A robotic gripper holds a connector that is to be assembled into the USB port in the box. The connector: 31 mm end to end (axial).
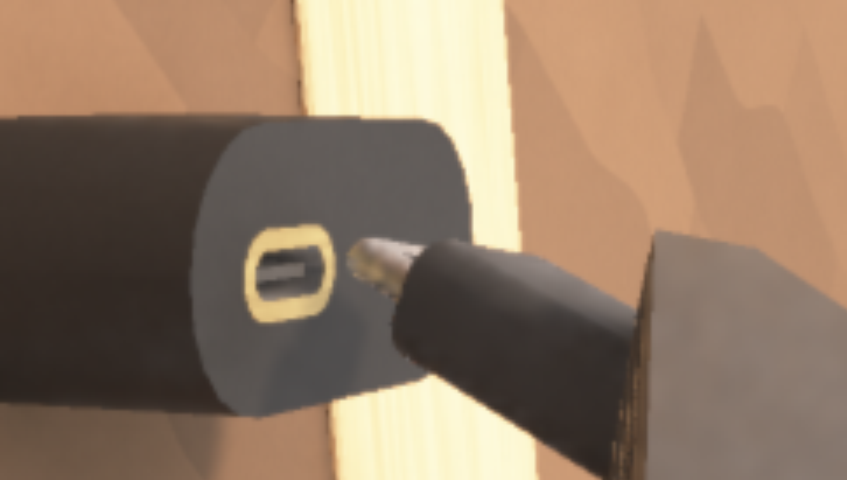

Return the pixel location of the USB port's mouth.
(290, 273)
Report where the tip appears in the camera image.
(399, 262)
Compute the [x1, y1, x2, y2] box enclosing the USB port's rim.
[254, 245, 323, 302]
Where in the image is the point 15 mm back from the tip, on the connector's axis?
(553, 352)
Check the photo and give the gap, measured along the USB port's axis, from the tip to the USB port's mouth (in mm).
4.1
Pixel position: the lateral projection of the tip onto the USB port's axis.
(353, 275)
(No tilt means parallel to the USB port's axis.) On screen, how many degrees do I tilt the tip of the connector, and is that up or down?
18°, down
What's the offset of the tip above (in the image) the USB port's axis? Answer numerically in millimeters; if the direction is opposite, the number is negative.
+0.9
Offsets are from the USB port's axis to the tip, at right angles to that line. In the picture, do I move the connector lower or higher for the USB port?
Move it lower in the picture.
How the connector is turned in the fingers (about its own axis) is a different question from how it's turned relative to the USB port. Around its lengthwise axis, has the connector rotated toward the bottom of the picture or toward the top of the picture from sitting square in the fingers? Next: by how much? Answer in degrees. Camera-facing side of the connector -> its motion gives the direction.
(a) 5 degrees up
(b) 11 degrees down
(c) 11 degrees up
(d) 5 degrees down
c
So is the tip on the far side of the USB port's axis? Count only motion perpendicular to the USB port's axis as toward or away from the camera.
Yes
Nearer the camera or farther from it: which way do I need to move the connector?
Nearer the camera.
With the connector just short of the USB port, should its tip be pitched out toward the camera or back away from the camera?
Out toward the camera
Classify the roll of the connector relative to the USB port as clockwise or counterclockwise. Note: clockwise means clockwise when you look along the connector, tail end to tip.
Clockwise
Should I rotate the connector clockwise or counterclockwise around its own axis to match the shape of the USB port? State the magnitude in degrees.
6 degrees counterclockwise
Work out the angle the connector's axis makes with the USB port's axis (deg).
32
